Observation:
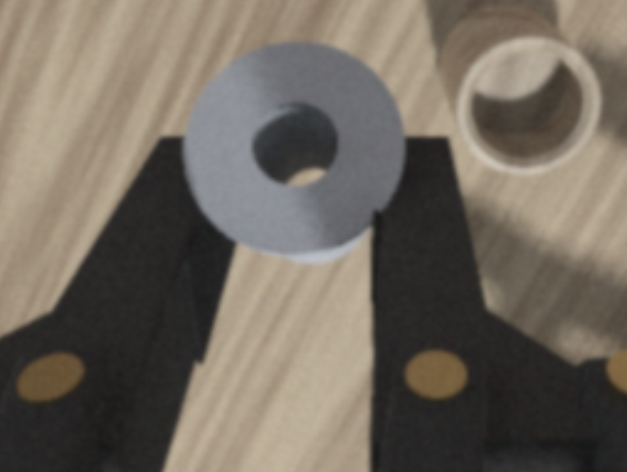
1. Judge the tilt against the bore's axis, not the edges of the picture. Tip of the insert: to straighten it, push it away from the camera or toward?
Toward
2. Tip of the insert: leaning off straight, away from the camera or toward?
Away
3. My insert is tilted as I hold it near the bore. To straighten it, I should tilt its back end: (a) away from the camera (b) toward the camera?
a
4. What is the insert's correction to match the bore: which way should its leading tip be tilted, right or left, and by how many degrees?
Right, 7.9 degrees
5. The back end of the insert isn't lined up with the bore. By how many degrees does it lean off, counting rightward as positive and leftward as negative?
+7.9°
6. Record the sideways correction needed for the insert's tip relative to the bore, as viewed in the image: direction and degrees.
Right, 7.9°
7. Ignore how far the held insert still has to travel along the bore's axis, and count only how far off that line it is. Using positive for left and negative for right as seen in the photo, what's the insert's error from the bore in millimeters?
+36.0 mm
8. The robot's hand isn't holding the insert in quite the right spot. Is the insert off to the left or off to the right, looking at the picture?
It's off to the left.
